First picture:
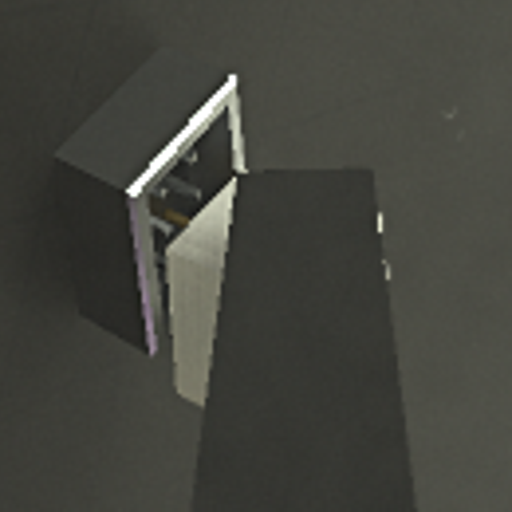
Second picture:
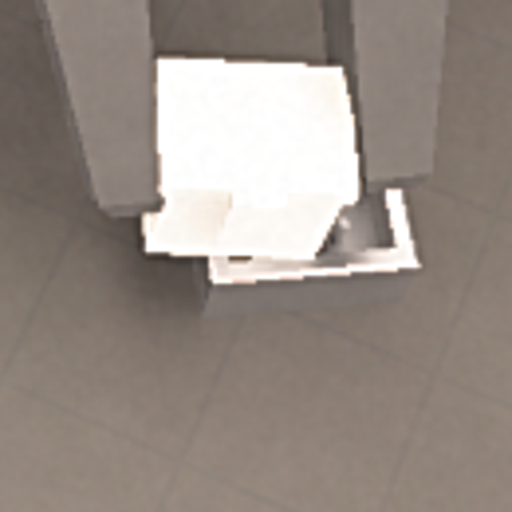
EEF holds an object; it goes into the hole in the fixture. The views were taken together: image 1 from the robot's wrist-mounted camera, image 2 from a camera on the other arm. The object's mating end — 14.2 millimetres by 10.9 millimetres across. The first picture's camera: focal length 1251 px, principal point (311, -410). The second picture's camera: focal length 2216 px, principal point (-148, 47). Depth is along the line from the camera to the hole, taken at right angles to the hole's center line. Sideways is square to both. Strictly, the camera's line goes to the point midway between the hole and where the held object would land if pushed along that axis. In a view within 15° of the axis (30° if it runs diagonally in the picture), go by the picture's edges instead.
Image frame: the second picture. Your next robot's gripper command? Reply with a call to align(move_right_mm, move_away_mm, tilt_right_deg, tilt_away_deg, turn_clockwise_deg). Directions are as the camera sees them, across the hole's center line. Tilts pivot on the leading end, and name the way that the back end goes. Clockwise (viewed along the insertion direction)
align(6.1, 2.8, -3, -1, -7)
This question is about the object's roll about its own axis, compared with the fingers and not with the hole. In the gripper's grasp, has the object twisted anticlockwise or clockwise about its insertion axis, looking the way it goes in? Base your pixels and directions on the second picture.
Clockwise
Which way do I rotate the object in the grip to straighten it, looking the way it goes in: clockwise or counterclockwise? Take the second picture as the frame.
counterclockwise
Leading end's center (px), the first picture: (207, 276)
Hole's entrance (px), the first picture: (197, 213)
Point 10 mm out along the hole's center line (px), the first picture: (297, 263)
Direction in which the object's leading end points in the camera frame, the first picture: [-0.85, -0.09, 0.52]
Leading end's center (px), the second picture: (225, 198)
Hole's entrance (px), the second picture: (301, 196)
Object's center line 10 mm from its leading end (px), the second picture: (247, 147)
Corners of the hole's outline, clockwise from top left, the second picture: (208, 145), (372, 132), (397, 248), (229, 262)
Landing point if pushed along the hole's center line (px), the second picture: (224, 201)
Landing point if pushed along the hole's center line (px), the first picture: (203, 273)
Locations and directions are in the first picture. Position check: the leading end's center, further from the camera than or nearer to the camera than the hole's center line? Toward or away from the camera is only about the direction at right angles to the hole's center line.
Further
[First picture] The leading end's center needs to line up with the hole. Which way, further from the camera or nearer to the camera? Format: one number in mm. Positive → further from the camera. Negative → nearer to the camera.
-5.5
